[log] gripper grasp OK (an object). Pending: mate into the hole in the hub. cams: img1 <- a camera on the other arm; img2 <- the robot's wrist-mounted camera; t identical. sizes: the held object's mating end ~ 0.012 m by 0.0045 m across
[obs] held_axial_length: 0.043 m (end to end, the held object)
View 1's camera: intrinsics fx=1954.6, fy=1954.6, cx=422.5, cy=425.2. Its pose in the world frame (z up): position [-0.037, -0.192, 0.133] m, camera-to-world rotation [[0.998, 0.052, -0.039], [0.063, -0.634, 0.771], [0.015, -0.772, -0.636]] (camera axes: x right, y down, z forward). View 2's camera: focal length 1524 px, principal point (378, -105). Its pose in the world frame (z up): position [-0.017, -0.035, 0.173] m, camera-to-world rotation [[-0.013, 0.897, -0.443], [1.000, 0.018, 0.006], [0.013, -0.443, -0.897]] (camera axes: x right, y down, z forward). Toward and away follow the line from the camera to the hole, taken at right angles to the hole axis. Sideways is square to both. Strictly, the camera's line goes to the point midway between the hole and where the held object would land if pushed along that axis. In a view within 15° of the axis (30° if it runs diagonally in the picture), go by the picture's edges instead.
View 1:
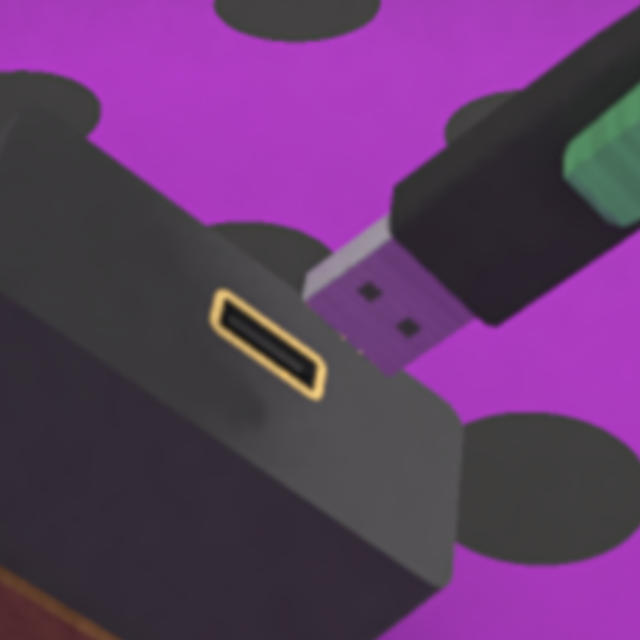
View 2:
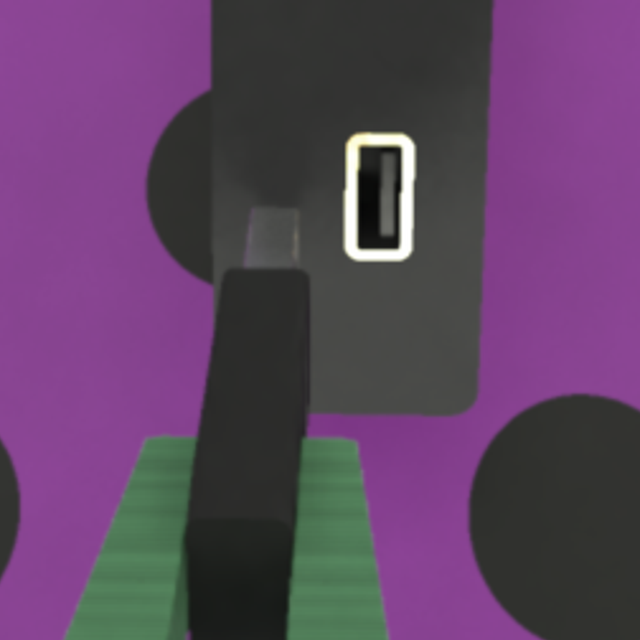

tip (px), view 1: (347, 327)
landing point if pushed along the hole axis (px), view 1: (257, 408)

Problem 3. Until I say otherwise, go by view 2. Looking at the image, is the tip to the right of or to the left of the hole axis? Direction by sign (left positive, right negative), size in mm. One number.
10.3

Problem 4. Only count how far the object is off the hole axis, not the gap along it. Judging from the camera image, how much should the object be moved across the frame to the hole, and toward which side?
10.3 mm toward the right
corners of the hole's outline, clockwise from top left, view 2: (356, 142), (404, 143), (401, 251), (354, 250)
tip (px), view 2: (275, 258)
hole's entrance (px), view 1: (269, 344)
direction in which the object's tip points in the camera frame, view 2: [0.00, -0.35, 0.94]

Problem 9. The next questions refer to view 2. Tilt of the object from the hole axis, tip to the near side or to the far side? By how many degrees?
6 deg to the near side

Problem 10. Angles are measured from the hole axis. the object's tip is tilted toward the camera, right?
yes
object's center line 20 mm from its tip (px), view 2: (260, 392)
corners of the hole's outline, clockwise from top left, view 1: (224, 295), (318, 363), (313, 393), (216, 325)
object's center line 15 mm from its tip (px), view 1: (465, 242)

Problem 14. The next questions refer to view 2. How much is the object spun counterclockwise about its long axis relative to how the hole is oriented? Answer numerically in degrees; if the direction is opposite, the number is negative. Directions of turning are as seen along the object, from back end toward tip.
0

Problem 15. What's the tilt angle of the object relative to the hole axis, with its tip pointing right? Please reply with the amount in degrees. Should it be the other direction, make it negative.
0

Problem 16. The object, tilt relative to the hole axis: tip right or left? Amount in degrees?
0 deg
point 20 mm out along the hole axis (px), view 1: (396, 226)
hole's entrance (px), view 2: (379, 197)
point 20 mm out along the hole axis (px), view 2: (379, 290)
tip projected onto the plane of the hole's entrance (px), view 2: (283, 197)
